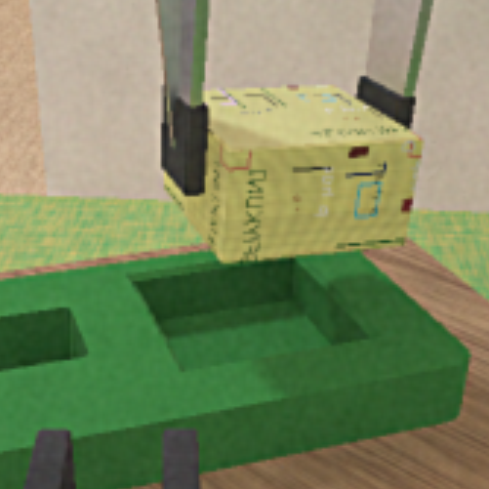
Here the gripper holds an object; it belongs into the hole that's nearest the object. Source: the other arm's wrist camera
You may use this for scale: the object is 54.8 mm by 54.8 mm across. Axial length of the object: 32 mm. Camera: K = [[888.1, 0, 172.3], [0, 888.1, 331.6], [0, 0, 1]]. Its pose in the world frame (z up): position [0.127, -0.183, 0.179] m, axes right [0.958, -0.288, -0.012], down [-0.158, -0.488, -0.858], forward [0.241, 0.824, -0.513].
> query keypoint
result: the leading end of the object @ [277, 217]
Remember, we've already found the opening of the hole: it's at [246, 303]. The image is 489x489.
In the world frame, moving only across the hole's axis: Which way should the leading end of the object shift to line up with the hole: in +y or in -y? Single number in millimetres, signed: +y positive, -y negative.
-0.2
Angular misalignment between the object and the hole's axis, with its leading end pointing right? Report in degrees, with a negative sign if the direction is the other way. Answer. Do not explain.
-3
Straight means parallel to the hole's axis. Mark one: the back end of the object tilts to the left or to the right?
right
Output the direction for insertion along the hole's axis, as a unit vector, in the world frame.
[0.00, 0.00, -1.00]
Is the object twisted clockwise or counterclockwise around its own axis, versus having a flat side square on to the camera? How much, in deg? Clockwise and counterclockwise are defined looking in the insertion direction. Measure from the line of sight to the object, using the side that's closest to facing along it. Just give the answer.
Counterclockwise, 25°
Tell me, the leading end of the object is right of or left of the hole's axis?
Right
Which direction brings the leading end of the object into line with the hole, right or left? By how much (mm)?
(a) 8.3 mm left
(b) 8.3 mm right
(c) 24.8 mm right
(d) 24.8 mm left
a
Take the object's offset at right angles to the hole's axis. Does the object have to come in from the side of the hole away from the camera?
Yes
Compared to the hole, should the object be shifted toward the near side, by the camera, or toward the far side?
Toward the near side, 3.7 mm.
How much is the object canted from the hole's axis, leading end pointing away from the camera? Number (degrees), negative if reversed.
-1
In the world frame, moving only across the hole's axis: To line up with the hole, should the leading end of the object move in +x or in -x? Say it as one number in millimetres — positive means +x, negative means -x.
-9.1
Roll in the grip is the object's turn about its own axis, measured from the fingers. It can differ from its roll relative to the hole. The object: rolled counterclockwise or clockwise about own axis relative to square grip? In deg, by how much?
0°
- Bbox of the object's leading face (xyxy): [166, 180, 401, 263]
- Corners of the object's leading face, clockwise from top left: [166, 191], [320, 180], [401, 246], [223, 263]
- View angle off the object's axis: 68°
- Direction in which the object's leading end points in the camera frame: [-0.04, 0.87, 0.50]
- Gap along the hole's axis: 27.7 mm
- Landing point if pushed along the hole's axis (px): [273, 298]
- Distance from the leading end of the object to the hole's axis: 9.1 mm
